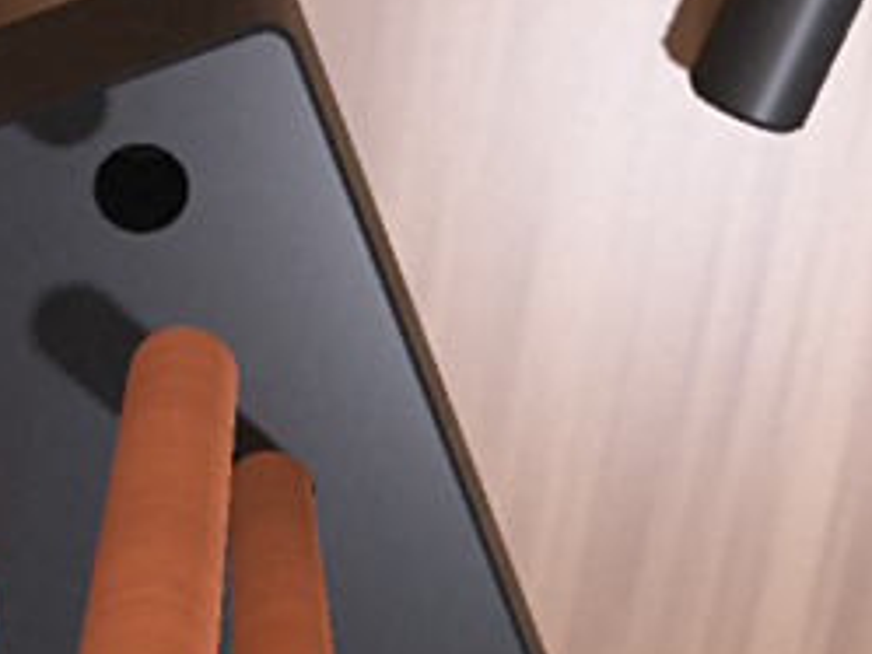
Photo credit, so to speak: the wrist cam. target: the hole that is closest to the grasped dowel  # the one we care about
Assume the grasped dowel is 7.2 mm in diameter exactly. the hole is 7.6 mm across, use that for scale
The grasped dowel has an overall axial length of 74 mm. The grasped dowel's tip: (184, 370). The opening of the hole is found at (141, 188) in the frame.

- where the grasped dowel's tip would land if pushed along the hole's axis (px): (181, 216)

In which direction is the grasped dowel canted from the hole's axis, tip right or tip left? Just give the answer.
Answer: right

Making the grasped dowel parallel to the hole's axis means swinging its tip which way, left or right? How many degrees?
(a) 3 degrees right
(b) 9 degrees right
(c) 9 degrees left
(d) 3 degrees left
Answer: d
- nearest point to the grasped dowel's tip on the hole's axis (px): (136, 338)

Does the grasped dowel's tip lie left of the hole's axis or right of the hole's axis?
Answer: right
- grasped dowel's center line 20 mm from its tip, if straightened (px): (186, 502)
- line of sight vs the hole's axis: 19 degrees

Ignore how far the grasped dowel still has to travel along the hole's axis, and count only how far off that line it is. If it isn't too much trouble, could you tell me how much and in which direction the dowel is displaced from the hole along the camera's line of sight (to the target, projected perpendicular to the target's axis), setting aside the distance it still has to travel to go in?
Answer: 2 mm away from the camera

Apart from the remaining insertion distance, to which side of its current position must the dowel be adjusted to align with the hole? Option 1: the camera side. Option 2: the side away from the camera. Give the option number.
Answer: 1
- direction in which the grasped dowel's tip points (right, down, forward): [-0.06, -0.37, 0.93]
